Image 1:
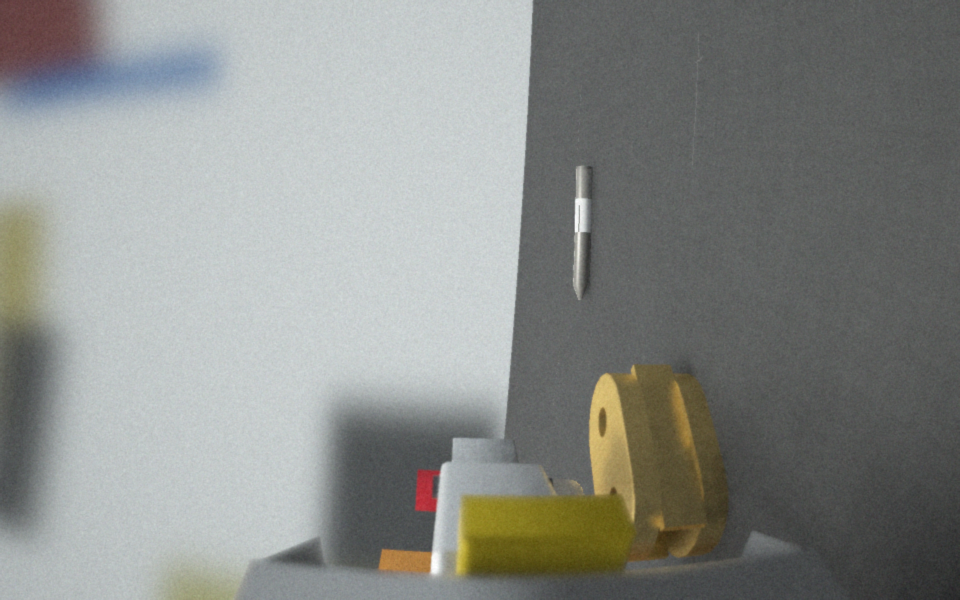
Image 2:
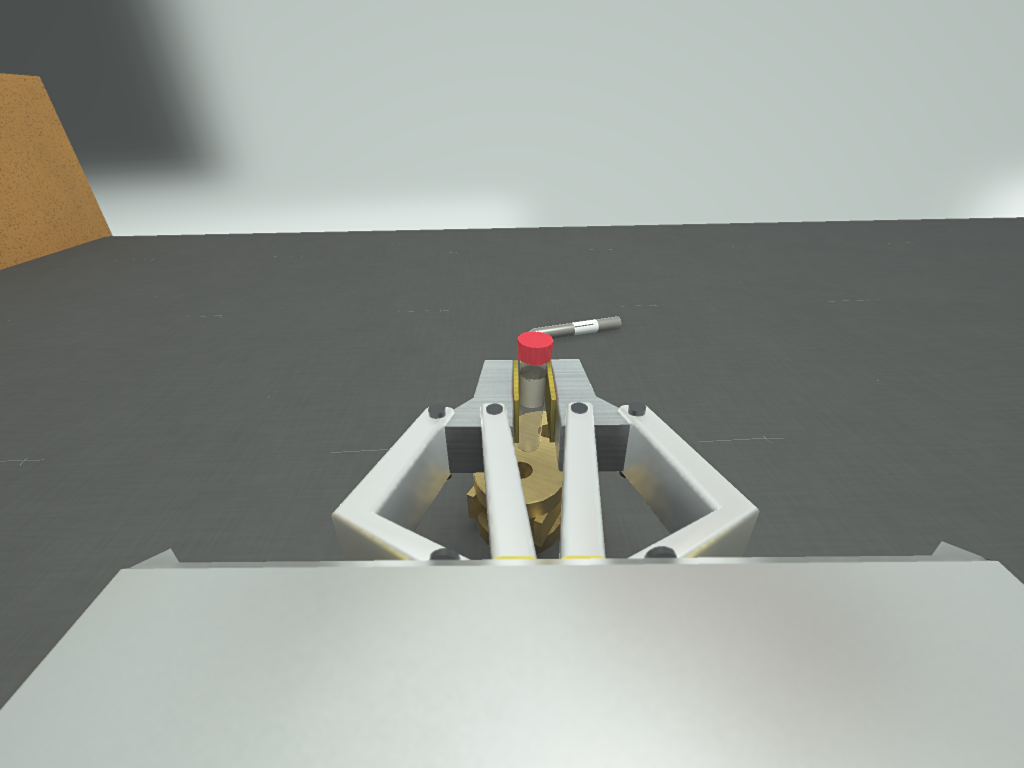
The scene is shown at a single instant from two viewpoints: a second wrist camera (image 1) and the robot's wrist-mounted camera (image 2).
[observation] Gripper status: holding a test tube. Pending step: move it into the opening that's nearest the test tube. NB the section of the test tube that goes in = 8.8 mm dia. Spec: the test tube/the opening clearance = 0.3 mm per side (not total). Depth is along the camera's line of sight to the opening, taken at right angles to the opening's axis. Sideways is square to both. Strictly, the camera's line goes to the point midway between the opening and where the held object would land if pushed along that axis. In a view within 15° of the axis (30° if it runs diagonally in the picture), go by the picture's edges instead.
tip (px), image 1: (582,494)
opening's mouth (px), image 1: (613,503)
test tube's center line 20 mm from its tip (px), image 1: (510,494)
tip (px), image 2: (527,449)
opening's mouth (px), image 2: (520,470)
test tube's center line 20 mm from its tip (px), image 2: (530,404)
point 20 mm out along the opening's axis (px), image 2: (519,426)
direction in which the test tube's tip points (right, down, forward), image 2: [-0.04, 0.83, 0.55]
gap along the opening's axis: 9 mm
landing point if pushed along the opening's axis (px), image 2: (527,468)
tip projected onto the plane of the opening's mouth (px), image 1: (614,494)
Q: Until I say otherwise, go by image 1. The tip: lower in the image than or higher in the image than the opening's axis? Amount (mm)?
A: 3 mm higher
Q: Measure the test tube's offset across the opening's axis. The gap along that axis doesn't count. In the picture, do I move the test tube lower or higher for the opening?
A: Move it lower in the picture.
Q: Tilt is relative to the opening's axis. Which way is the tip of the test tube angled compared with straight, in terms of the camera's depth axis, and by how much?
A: Away from the camera, 4°
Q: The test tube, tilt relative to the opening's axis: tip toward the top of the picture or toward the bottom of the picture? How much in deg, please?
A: 1 degree down
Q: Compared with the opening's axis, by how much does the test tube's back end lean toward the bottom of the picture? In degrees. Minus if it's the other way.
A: -1
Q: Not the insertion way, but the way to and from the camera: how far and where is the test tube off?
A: 1 mm too close to the camera
